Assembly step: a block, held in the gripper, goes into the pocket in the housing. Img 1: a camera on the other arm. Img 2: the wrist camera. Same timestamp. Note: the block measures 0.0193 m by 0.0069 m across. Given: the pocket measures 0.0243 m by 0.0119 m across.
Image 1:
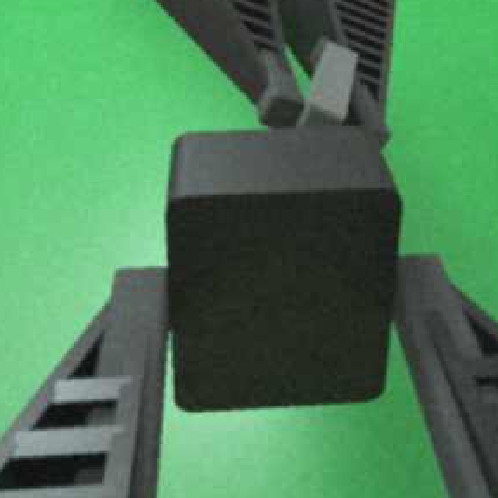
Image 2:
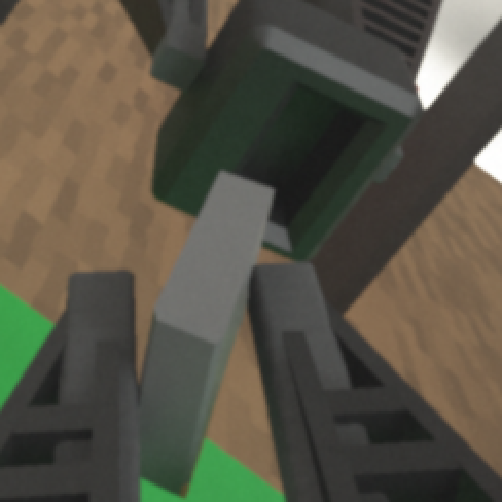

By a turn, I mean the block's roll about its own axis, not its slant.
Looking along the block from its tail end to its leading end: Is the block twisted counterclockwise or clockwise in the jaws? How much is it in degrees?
Clockwise, 10°
